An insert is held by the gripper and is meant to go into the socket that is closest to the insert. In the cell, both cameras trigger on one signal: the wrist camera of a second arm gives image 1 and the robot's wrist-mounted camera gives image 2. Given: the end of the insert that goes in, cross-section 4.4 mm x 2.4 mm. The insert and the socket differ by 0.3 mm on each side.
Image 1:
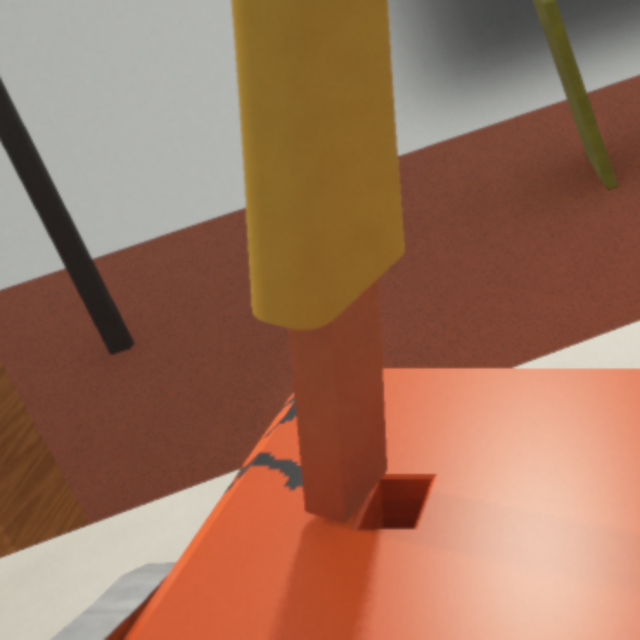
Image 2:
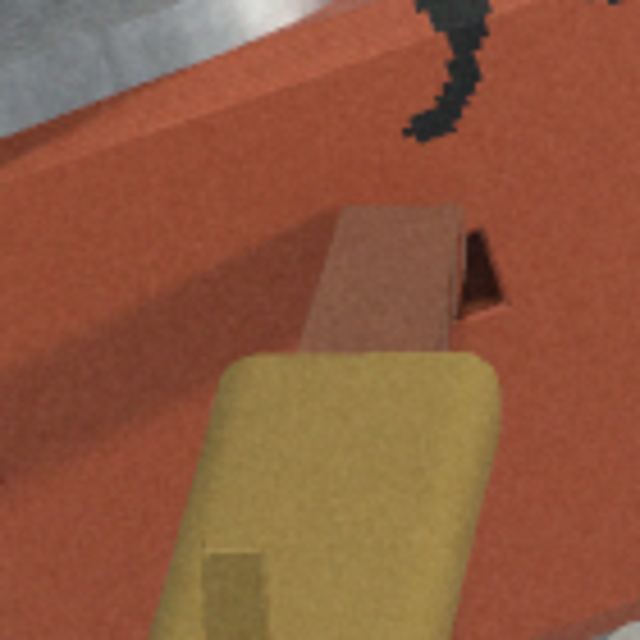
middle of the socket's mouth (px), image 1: (396, 500)
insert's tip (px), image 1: (347, 492)
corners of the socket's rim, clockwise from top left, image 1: (379, 476), (432, 475), (413, 527), (356, 527)
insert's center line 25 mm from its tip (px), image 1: (318, 65)
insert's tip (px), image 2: (405, 233)
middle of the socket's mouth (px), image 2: (428, 291)
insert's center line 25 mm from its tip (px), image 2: (313, 589)
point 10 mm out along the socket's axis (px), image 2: (442, 381)
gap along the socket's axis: 1 mm
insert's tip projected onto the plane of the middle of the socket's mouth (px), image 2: (404, 229)
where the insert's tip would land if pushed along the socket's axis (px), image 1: (348, 501)

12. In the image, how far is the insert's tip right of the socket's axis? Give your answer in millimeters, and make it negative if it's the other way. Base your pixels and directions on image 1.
-2

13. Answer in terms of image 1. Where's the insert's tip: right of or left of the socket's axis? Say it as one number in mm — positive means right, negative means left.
-2

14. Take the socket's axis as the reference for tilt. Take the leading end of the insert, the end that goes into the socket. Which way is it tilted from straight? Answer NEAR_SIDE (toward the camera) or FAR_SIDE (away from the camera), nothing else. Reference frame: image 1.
FAR_SIDE

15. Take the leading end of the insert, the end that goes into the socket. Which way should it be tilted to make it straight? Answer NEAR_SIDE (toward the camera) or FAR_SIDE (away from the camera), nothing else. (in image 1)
NEAR_SIDE

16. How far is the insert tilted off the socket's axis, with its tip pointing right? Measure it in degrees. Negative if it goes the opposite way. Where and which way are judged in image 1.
-1

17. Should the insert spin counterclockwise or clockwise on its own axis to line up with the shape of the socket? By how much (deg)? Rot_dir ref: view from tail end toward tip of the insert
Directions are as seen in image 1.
counterclockwise, 17 degrees

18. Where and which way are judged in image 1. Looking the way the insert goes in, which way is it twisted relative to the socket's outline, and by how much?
Clockwise, 17°
